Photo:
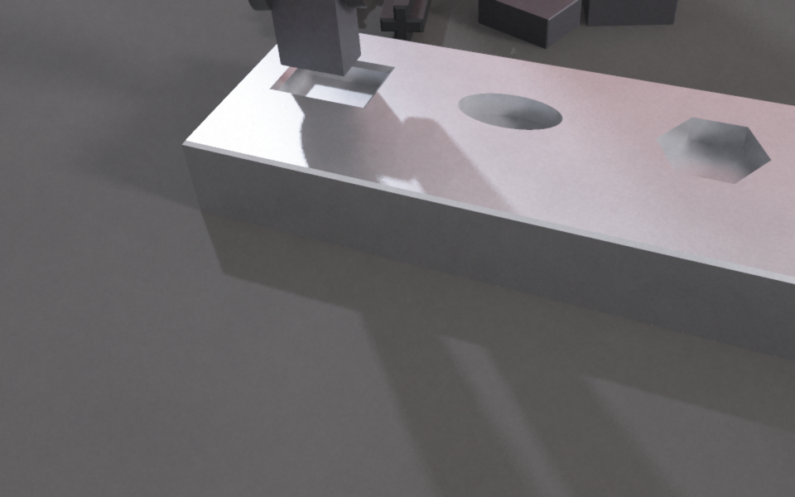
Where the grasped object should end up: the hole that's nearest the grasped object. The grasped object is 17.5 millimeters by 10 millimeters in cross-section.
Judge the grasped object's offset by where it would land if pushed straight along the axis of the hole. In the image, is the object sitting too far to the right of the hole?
No

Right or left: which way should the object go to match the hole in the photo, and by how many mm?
Right, 2.3 mm

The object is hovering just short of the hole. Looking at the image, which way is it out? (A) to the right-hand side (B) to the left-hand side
B

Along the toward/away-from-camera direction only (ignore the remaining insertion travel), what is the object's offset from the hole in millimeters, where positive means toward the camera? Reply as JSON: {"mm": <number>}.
{"mm": -0.8}
